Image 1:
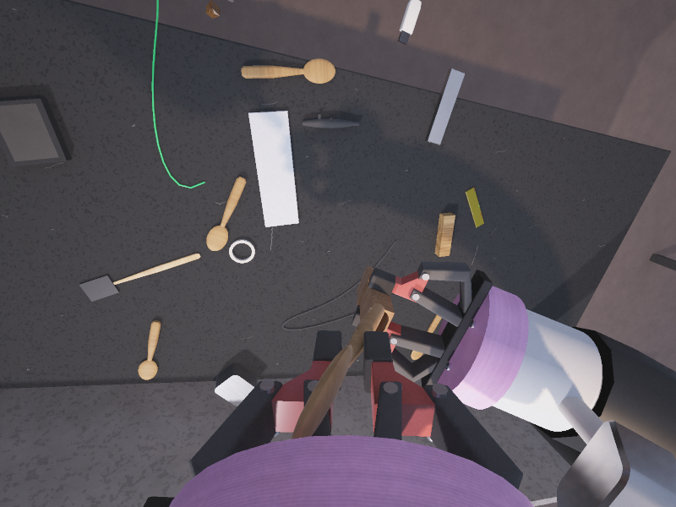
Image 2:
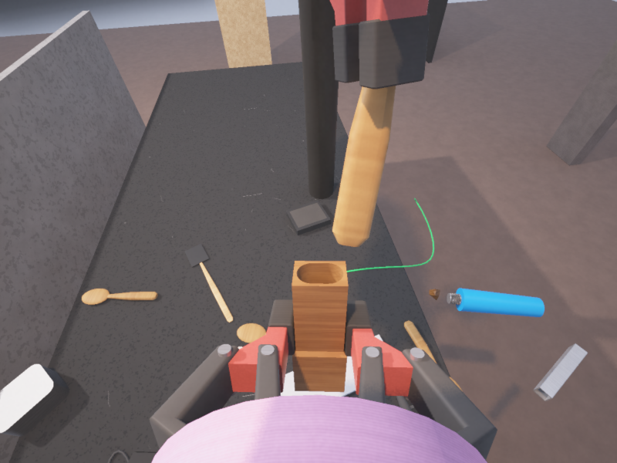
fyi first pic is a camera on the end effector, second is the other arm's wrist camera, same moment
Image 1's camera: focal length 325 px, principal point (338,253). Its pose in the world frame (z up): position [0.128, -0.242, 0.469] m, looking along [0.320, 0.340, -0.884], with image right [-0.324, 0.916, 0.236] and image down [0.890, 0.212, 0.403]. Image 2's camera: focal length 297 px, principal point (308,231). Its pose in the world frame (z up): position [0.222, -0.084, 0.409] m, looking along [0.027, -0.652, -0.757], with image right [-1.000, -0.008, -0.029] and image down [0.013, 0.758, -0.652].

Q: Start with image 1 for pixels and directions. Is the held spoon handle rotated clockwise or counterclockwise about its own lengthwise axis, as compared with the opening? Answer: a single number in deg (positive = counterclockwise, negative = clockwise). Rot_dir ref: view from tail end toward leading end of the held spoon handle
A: -2

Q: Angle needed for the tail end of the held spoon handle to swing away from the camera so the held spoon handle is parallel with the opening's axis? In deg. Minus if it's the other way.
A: 16

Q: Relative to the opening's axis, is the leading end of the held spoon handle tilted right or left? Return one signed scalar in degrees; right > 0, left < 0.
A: 10

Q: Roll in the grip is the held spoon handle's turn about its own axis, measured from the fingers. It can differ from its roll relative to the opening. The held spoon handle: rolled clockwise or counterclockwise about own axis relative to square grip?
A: Clockwise

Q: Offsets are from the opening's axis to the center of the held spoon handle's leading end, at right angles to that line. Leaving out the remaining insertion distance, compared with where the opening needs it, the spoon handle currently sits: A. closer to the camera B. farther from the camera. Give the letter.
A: A

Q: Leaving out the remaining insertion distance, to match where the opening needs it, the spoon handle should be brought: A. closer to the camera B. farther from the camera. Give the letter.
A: B
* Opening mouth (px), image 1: (377,322)
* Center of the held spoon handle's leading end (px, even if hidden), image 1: (376,313)
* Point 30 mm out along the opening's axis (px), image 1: (381,352)
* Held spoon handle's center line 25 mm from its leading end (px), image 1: (368,324)
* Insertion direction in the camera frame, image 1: [0.05, -0.31, 0.95]
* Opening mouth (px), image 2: (319,272)
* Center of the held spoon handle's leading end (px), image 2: (348,244)
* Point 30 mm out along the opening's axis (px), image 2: (320,199)
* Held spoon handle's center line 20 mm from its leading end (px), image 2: (359,190)
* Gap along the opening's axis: 0.009 m
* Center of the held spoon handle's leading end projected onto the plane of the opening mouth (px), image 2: (347,263)
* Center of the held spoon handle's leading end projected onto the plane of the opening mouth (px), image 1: (375,305)

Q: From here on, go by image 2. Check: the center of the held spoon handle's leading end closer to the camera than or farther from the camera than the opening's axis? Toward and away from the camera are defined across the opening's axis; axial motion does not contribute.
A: Farther

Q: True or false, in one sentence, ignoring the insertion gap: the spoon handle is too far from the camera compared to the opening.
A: True, it is too far from the camera.

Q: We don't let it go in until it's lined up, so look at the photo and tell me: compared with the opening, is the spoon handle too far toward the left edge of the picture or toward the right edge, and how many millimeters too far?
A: Toward the right edge, 10 mm

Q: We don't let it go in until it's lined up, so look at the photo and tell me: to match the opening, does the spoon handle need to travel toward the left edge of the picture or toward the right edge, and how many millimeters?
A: Toward the left edge, 10 mm
